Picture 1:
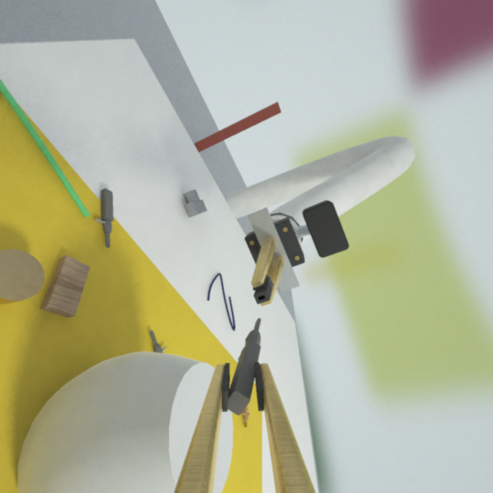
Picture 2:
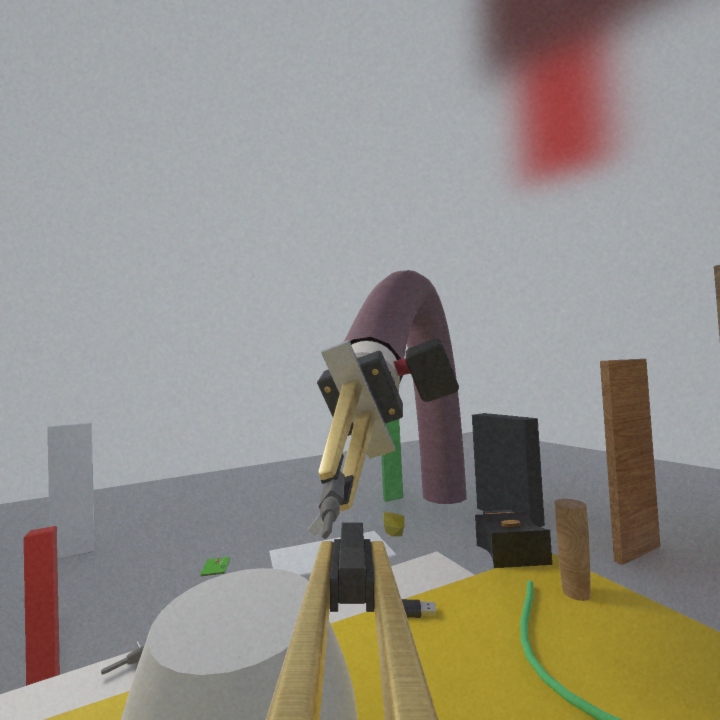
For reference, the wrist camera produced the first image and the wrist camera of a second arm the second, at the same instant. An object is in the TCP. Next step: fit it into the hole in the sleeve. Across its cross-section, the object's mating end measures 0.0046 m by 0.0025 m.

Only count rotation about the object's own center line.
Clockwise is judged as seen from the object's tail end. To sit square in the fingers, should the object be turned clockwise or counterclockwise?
Counterclockwise
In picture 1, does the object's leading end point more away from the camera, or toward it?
Away
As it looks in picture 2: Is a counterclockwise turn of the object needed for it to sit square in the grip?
No
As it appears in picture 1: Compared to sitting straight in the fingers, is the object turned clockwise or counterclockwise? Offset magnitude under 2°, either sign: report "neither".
Clockwise
